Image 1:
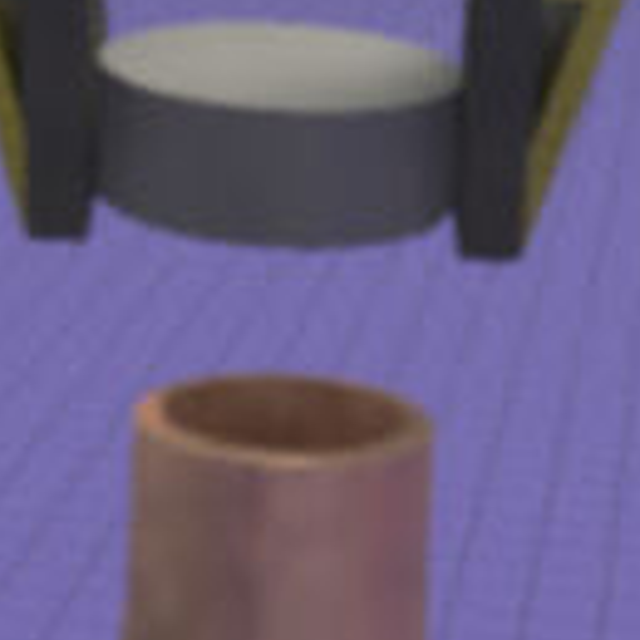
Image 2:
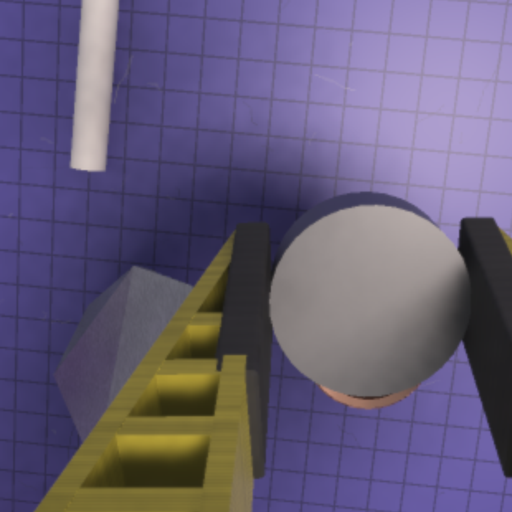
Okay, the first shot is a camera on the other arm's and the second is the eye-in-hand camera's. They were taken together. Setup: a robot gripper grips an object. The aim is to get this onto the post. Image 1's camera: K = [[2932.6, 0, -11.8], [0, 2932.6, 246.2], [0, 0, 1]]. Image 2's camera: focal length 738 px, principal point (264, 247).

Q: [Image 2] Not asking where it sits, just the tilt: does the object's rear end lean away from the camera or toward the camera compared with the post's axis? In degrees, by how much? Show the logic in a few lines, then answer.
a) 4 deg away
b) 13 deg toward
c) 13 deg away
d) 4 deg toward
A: If it were straight, the object would be seen about 14° from end-on
It's seen about 18° from end-on
Its rear end leans 18 - 14 = 4° away from the camera, so its leading end points toward the camera
Answer: a

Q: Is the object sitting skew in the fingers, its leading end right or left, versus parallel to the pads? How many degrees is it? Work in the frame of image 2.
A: Left, 1 deg

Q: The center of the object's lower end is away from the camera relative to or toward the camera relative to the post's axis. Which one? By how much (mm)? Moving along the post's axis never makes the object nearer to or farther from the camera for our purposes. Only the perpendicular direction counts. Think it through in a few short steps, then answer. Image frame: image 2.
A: Image 2: leading end at (362, 281), post at (368, 349)
Image 1: leading end at (272, 197), post at (283, 412)
Let g be the gap along the axis, d the offset away from image 2's camera, and s the offset to the right in image 2
s ≈ 2.3 mm
In image 2 it looks -11.8 mm out along the axis: 0.33 g + 0.94 d - 0.02 s = -11.8
In image 1 it looks 19.4 mm out along the axis: 0.96 g - 0.29 d + 0.07 s = 19.4
Solving: g = 14.7 mm, d = -17.7 mm
Answer: Toward, 17.7 mm
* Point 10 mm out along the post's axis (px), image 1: (288, 300)
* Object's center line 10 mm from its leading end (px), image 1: (279, 89)
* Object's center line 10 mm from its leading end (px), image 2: (368, 299)
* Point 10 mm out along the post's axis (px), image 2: (372, 367)
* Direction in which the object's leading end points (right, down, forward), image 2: [0.03, -0.25, 0.97]
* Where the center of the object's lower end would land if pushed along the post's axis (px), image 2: (356, 263)
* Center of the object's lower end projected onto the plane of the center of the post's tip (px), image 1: (265, 354)
